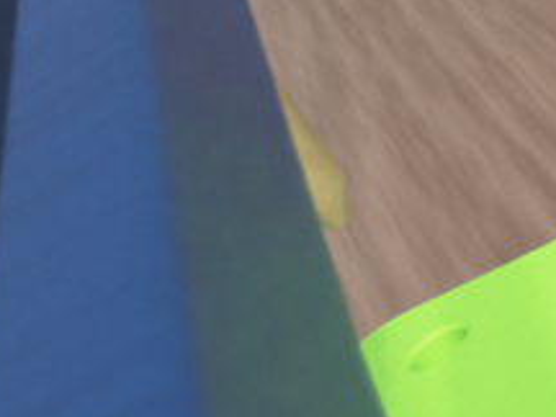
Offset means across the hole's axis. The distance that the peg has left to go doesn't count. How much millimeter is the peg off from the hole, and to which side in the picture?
1 mm to the left
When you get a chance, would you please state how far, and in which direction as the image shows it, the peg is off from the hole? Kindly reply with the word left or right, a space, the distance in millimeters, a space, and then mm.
left 1 mm
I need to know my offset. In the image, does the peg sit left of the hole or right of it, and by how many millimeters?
Left of it, 1 mm
